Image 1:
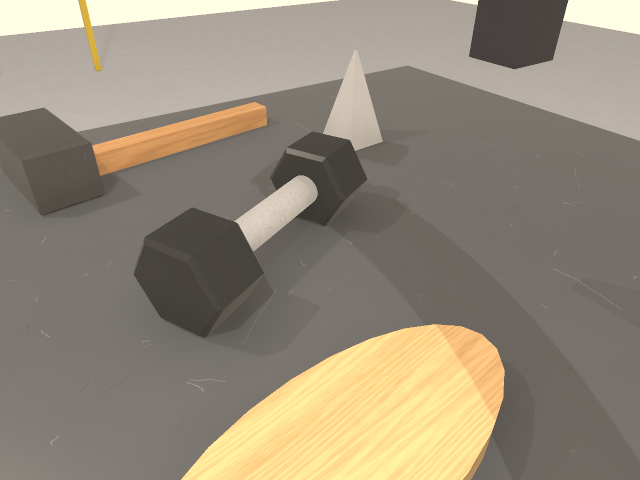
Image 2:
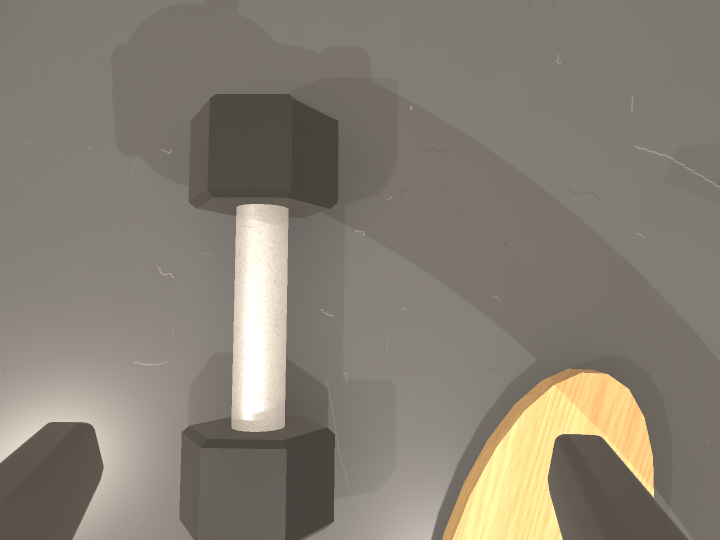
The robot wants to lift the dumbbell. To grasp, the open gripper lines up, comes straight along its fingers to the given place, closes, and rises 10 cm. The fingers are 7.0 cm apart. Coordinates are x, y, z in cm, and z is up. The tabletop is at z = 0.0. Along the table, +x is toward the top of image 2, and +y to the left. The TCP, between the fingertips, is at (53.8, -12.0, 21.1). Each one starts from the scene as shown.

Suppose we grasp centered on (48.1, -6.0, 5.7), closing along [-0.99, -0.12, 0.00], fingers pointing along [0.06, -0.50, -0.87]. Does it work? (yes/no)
no

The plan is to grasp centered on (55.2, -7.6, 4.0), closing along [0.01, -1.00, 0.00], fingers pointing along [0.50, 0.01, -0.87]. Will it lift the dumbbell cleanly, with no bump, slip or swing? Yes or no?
No

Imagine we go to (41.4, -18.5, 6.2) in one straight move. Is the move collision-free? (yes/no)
yes
